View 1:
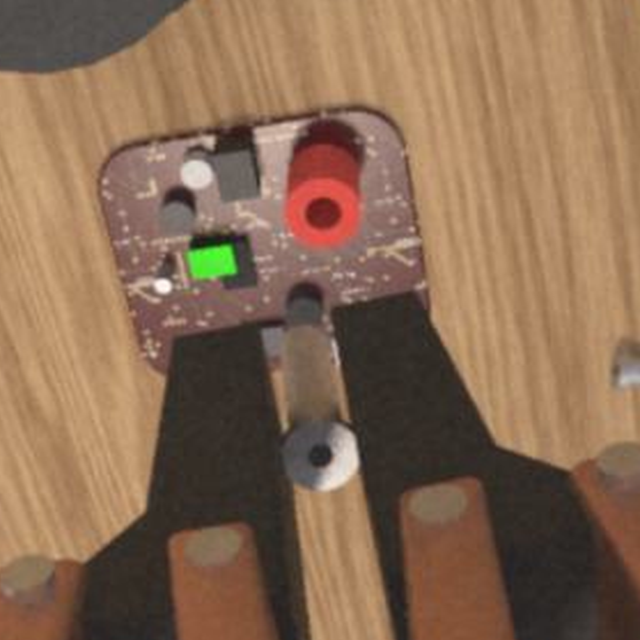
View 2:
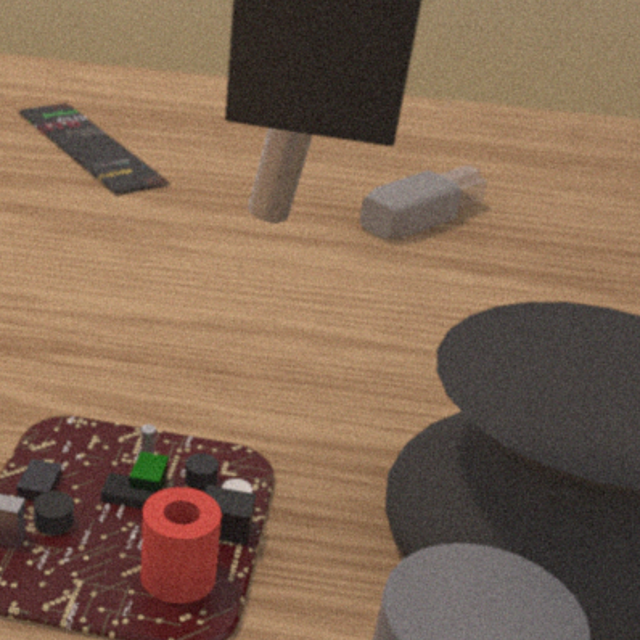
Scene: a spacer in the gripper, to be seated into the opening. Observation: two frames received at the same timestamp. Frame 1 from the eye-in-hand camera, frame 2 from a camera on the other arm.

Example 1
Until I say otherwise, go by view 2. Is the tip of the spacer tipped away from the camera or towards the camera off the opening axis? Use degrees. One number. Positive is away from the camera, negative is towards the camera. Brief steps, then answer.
If it were straight, the spacer would be seen about 65° from end-on
It's seen about 58° from end-on
Its rear end leans 65 - 58 = 7° towards the camera, so its tip points away from the camera
Final answer: 7
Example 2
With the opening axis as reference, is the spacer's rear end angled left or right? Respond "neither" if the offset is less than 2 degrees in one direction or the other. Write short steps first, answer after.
Tip at (268,210)
10 mm back along its center line: (285,151)
If it were straight, that would be at (274,146)
The difference has a component of 10.4 px right
At about 7.12 px/mm, that's 10.4 / 7.12 = 1.5 mm
Its rear end leans asin(1.5 / 10) = 9° that way, so its tip points left
Final answer: right
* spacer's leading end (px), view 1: (303,347)
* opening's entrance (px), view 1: (323,213)
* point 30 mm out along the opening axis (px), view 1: (322,298)
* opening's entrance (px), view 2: (182,512)
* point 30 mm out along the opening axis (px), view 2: (190,370)
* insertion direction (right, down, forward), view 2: [-0.05, 0.83, 0.56]
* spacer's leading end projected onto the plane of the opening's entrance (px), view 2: (237,520)
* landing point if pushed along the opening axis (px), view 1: (310,163)
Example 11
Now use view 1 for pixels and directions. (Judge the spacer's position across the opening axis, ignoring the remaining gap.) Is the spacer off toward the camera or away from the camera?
toward the camera
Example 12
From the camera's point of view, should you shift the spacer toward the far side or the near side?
The far side
